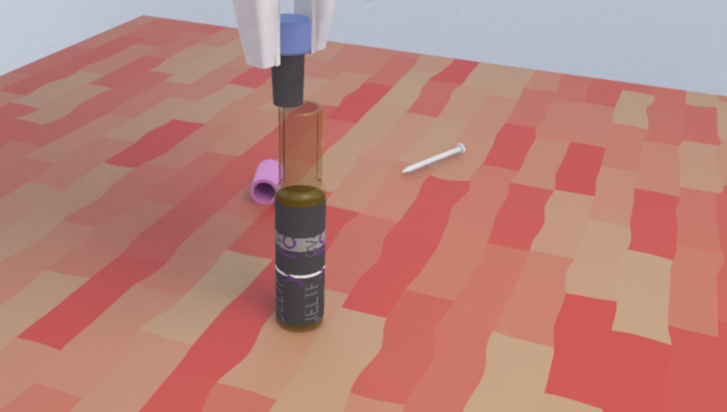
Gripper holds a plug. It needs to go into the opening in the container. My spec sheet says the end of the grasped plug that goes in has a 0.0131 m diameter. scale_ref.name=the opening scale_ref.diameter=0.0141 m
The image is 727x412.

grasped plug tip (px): (288, 103)
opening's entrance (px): (300, 106)
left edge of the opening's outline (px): (283, 106)
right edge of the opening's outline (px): (318, 106)
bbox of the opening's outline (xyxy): [283, 100, 318, 113]
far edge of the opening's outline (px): (300, 100)
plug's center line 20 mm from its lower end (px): (287, 53)
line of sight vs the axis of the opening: 69°
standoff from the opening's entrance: 2.9 mm
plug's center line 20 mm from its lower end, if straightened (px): (288, 54)
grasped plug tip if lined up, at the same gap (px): (300, 99)
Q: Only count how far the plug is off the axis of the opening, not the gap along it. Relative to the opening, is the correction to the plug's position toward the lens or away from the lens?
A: Away from the lens
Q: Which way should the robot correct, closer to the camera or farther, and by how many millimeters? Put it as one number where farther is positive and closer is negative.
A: +3.7 mm
